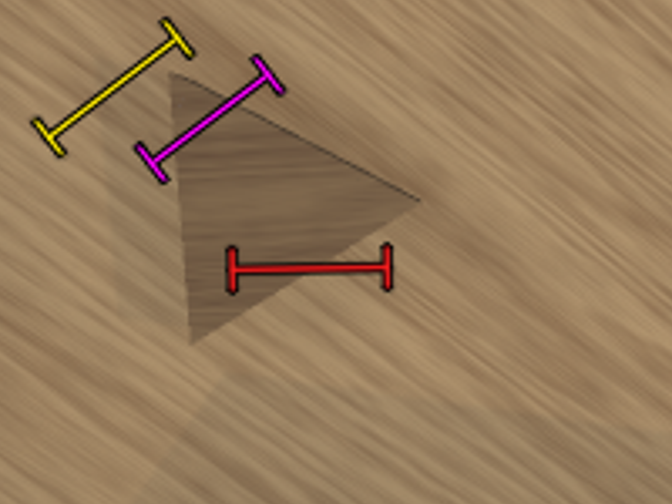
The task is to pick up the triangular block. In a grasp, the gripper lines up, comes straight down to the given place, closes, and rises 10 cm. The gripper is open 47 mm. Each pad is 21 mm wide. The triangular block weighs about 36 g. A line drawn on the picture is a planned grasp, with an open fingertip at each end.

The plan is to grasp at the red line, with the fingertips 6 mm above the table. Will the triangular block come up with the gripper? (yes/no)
no
